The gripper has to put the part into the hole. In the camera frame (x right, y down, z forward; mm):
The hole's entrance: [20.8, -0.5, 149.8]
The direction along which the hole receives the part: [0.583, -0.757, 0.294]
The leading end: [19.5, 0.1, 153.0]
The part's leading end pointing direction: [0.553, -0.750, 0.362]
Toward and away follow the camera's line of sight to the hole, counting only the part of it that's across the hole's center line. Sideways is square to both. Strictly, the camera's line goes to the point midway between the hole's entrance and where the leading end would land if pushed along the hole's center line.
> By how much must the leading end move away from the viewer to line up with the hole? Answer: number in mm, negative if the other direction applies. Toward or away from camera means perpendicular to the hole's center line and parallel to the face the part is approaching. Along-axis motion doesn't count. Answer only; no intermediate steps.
-3.3

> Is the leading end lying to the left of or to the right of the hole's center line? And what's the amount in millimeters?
left, 1.0 mm

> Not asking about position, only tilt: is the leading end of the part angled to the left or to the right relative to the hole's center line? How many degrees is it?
left, 2°

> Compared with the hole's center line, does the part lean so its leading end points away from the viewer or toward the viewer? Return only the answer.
away
